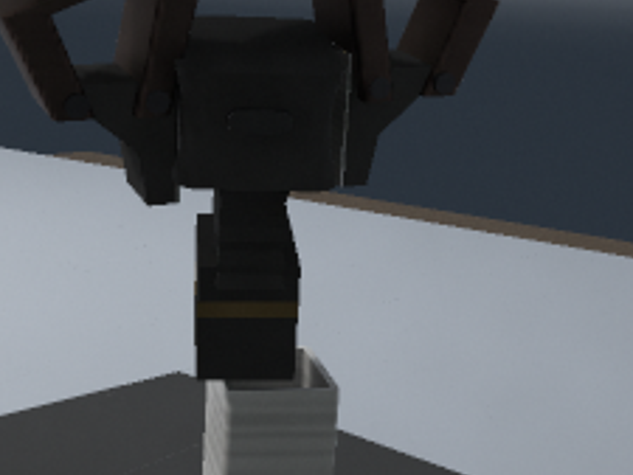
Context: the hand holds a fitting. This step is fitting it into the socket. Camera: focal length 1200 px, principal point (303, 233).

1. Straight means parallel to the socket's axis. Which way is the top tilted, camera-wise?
Toward the camera.
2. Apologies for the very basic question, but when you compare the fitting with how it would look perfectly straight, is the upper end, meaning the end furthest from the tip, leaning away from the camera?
No
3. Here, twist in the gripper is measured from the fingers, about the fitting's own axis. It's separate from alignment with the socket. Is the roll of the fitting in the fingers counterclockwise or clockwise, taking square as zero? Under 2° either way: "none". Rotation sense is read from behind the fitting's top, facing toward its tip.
Clockwise
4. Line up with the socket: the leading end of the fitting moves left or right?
Right
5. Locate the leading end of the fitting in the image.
(241, 350)
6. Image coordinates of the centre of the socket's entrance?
(271, 367)
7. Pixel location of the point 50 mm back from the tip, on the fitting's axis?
(250, 130)
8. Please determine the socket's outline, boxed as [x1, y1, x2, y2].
[216, 347, 331, 388]
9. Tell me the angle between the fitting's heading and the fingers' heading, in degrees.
0.0°
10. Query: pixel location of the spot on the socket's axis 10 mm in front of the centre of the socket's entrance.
(273, 323)
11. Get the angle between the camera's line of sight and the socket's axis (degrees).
72.7°
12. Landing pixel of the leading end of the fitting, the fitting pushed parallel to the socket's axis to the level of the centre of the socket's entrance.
(240, 371)
